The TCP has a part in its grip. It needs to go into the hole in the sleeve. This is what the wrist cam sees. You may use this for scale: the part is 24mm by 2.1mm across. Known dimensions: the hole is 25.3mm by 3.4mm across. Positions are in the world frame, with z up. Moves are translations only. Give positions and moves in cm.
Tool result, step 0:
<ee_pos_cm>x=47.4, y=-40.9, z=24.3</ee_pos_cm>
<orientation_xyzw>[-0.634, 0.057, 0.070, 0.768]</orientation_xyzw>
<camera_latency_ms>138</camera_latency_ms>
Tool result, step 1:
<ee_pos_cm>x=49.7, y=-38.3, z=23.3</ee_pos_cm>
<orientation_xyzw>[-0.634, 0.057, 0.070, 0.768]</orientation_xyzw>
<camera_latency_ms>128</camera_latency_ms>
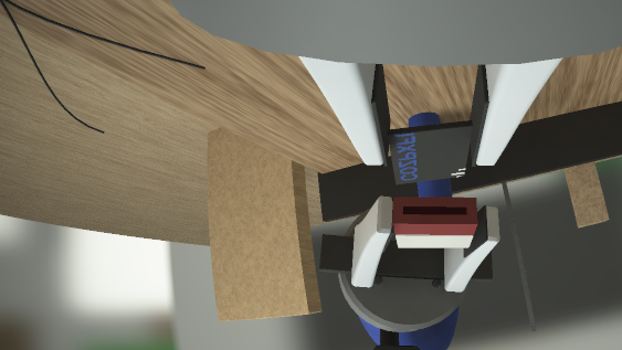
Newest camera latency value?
128 ms
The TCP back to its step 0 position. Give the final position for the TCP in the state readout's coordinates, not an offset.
x=47.4, y=-40.9, z=24.3
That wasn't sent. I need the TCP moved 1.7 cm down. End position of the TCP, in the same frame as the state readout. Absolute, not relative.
x=49.7, y=-38.3, z=21.6
